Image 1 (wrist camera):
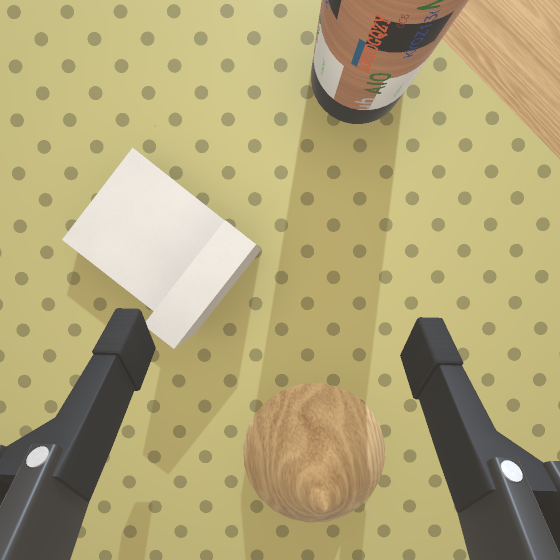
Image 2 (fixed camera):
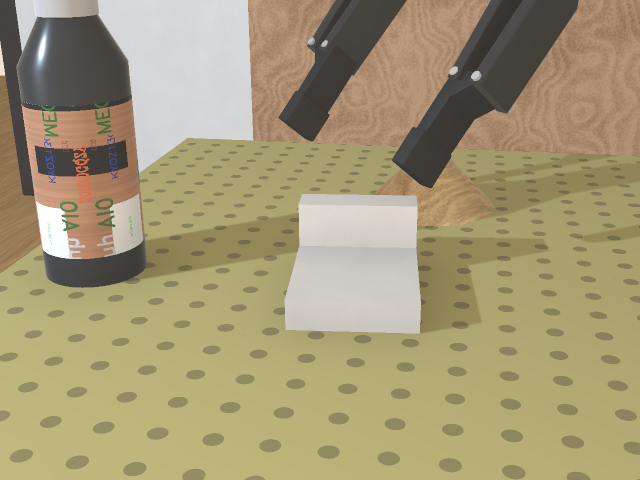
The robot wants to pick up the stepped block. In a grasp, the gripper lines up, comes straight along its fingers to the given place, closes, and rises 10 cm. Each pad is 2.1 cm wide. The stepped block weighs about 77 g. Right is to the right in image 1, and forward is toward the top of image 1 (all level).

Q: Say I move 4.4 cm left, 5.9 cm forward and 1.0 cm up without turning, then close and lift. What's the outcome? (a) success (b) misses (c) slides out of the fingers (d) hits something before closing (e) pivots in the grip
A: b

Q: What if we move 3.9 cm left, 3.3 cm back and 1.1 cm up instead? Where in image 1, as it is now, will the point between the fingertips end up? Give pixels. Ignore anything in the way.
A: (169, 431)

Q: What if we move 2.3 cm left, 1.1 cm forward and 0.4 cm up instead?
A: (217, 307)

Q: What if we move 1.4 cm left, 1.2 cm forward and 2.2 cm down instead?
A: (247, 297)

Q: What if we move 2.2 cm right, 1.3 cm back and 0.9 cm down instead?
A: (332, 361)
